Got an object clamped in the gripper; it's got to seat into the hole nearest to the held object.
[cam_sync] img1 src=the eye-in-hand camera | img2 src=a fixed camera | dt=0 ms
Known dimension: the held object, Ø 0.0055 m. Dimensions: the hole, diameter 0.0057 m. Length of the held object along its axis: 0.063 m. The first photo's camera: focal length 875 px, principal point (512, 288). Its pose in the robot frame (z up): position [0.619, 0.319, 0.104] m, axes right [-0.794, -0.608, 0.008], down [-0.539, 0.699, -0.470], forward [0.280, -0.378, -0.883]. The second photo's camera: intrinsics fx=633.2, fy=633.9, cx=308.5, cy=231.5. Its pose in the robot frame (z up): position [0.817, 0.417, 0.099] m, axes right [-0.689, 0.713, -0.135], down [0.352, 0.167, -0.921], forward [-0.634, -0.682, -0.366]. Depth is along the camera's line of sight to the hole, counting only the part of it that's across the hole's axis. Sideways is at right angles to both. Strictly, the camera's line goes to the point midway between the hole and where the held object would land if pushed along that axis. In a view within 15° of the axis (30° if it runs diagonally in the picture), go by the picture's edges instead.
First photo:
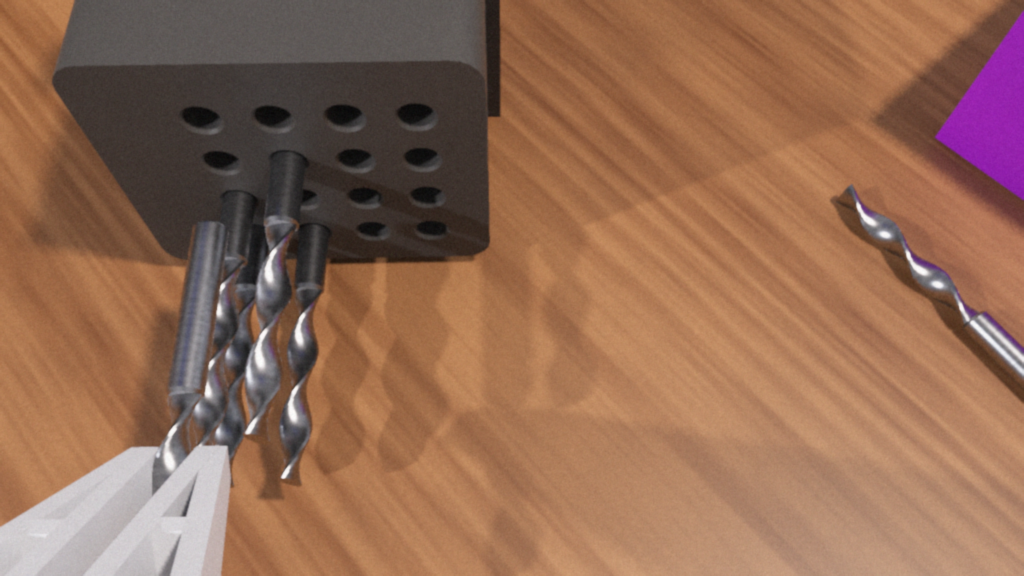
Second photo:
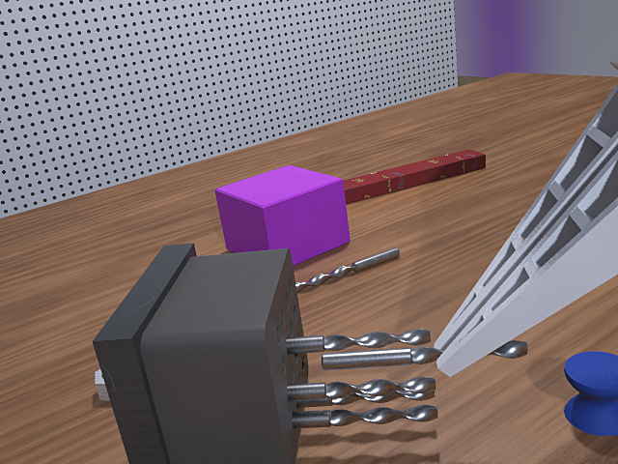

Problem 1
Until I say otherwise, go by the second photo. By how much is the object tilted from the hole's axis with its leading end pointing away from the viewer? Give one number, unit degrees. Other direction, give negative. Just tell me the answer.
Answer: -0.1

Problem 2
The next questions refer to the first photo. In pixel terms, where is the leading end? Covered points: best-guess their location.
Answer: (211, 227)

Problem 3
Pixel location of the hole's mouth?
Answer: (221, 163)

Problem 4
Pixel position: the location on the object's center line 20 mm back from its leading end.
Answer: (193, 342)

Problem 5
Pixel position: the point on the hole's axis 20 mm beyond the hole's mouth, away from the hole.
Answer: (204, 269)

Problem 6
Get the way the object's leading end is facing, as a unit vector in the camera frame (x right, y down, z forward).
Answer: [-0.03, -0.88, 0.47]

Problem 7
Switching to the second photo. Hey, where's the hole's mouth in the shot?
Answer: (284, 364)

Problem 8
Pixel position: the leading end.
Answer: (322, 362)

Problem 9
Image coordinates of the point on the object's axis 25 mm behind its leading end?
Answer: (401, 356)

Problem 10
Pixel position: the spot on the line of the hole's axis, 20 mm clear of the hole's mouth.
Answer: (345, 360)

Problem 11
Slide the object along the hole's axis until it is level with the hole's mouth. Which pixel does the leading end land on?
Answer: (283, 364)

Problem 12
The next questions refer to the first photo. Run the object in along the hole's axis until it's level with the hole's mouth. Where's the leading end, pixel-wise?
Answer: (221, 163)
